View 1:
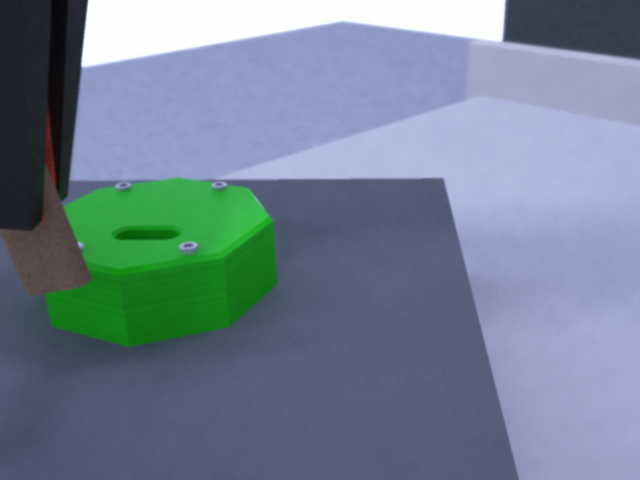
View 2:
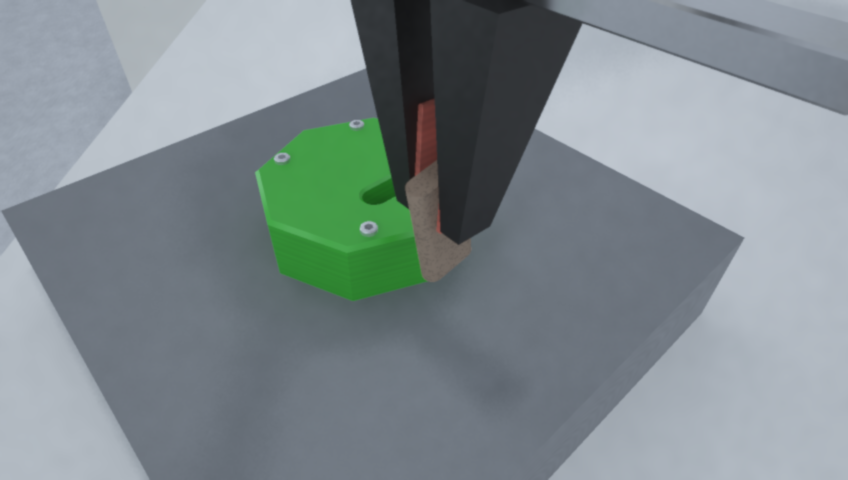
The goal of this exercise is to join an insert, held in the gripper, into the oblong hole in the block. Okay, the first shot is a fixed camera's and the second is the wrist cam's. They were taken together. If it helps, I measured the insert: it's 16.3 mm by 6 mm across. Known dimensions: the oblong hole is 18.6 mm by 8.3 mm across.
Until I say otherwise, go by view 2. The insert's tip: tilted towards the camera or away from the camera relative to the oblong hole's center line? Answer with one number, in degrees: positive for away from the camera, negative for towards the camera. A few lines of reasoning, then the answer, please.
Tip at (446, 260)
30 mm back along its center line: (437, 185)
If it were straight, that would be at (451, 170)
The difference has a component of 12.5 px towards the camera
At about 2.67 px/mm, that's 12.5 / 2.67 = 4.7 mm
Its top leans asin(4.7 / 30) = 9° that way, so its tip points away from the camera
So: 9
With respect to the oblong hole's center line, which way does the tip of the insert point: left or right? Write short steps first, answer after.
Tip at (446, 260)
30 mm back along its center line: (437, 185)
If it were straight, that would be at (451, 170)
The difference has a component of 14.9 px left
At about 4.37 px/mm, that's 14.9 / 4.37 = 3.4 mm
Its top leans asin(3.4 / 30) = 7° that way, so its tip points right
So: right
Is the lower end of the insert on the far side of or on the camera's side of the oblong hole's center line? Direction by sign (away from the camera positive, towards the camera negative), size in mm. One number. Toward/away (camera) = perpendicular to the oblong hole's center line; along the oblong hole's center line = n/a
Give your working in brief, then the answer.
View 2: tip at (446, 260), oblong hole at (387, 187)
View 1: tip at (59, 285), oblong hole at (147, 232)
Let g be the gap along the axis, d the offset away from view 2's camera, and s the offset to the right in view 2
s ≈ 17.3 mm
In view 2 it looks -20.2 mm out along the axis: 0.78 g + 0.62 d - 0.04 s = -20.2
In view 1 it looks -21.9 mm across the axis (right is positive): 0.86 d + 0.51 s = -21.9
Solving: g = 3.4 mm, d = -35.7 mm
So: -35.7
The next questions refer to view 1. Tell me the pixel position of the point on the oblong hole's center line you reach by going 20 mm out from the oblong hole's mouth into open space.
(138, 165)
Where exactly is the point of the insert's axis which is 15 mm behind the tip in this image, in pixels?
(35, 230)
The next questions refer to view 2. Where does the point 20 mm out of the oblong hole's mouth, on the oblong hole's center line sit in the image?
(385, 134)
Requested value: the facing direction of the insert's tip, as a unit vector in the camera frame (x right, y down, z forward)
[0.10, 0.60, 0.79]
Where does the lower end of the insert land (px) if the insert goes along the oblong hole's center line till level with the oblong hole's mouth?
(446, 268)
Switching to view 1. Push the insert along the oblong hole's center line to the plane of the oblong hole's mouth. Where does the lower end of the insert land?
(61, 297)
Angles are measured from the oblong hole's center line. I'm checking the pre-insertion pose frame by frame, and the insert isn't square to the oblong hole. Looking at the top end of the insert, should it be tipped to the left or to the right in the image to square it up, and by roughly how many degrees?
To the right, about 11°
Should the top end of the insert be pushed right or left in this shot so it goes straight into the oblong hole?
Right.
